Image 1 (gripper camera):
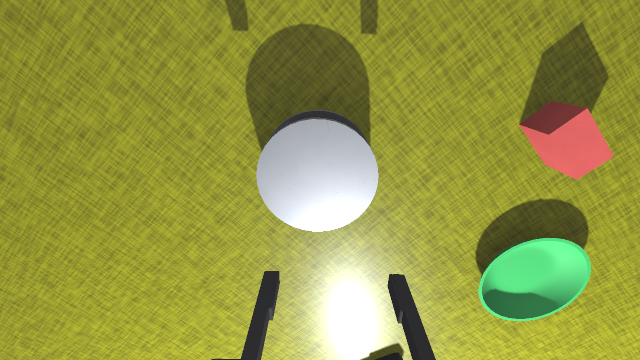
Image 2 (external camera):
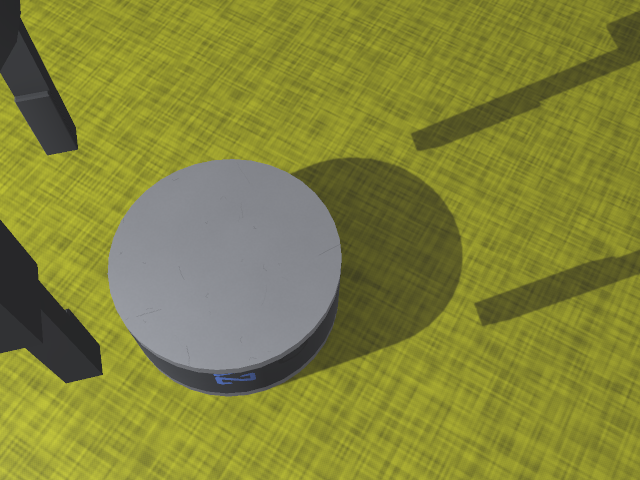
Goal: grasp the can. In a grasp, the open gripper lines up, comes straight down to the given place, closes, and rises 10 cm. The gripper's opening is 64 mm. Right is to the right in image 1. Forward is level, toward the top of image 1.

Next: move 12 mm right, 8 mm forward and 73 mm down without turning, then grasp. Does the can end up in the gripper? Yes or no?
No
